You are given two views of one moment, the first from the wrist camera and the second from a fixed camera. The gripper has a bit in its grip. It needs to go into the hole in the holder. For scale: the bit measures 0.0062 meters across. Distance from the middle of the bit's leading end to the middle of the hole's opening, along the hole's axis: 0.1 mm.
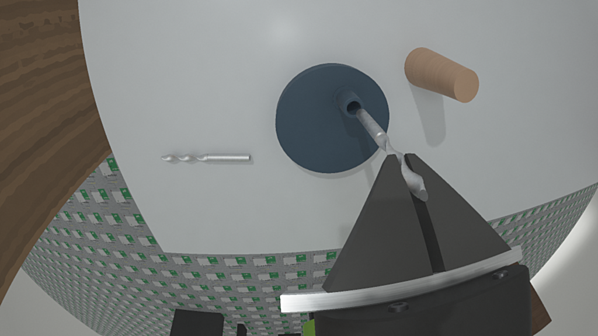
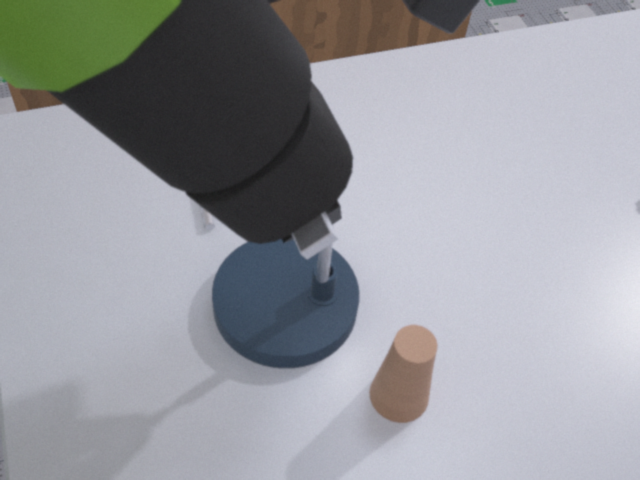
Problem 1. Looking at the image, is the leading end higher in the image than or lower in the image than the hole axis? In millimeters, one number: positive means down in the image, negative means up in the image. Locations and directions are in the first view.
3

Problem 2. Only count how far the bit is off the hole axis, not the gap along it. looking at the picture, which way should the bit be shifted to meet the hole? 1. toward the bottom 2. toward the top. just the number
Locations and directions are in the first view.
2
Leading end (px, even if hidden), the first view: (360, 113)
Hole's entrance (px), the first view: (354, 108)
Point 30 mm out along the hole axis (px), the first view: (371, 130)
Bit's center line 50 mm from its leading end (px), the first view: (397, 158)
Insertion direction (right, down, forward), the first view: [-0.06, -0.54, 0.84]
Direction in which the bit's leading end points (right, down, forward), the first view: [-0.06, -0.54, 0.84]
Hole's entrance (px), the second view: (325, 270)
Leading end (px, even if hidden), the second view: (322, 278)
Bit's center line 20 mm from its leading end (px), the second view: (324, 254)
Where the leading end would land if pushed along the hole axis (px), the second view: (322, 278)
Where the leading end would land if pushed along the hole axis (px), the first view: (360, 113)

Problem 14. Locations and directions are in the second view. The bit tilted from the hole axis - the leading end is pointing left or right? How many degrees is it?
0°

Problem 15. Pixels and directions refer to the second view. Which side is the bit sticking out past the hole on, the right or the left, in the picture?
left

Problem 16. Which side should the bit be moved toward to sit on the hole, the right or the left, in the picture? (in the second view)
right
